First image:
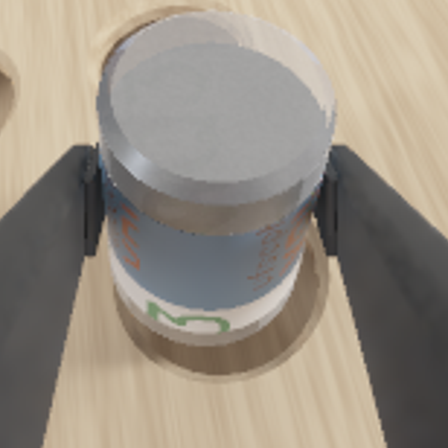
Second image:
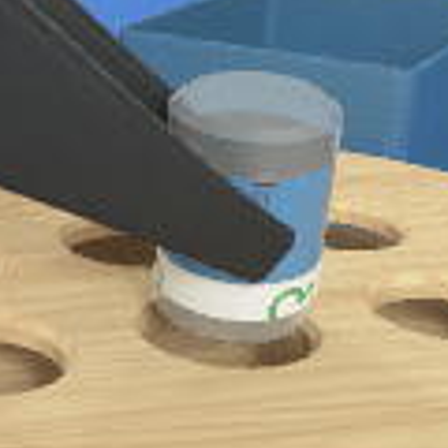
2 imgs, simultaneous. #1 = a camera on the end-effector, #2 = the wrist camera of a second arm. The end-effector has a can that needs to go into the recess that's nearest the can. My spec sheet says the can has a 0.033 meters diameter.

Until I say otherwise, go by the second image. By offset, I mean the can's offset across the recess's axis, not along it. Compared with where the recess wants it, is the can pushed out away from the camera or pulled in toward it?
Pushed out
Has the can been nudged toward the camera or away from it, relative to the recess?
Away from it
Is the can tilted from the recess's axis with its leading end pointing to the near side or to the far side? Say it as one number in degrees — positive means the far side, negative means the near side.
+8
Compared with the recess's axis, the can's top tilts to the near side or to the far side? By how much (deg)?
near side, 8°
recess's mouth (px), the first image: (220, 268)
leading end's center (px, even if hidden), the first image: (203, 254)
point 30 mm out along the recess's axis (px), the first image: (205, 173)
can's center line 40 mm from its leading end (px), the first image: (214, 119)
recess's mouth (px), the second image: (227, 327)
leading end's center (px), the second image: (231, 307)
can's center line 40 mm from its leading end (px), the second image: (252, 132)
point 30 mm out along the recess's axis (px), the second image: (241, 191)
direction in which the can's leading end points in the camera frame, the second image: [0.01, 0.86, 0.51]
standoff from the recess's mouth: 3.4 mm
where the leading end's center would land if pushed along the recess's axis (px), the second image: (230, 322)
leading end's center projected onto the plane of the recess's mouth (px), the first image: (205, 263)
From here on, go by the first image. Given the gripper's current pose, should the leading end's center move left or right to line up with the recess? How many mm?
right, 2.5 mm
